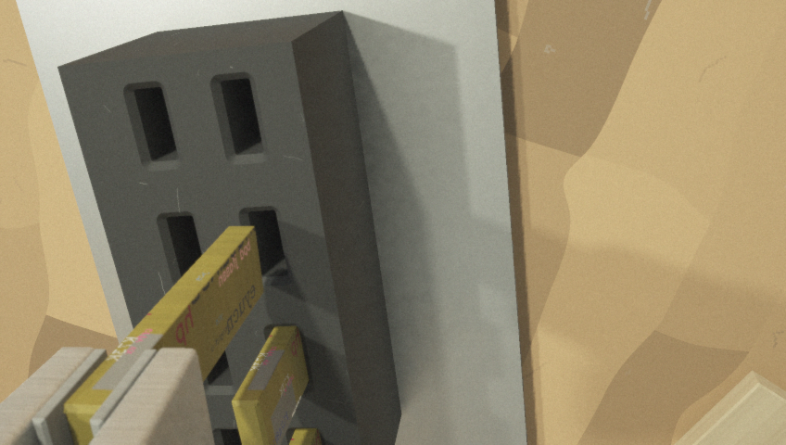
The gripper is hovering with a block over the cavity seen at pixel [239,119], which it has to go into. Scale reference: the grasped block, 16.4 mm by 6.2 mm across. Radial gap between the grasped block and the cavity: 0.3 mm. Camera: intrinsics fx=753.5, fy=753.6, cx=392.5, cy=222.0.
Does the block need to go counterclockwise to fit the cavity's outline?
Yes
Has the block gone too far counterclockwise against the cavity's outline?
No
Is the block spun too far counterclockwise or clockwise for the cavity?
Clockwise
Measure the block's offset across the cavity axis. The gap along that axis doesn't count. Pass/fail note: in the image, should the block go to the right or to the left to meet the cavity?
To the left
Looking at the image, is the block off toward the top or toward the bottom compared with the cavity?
It's off toward the bottom of the image.
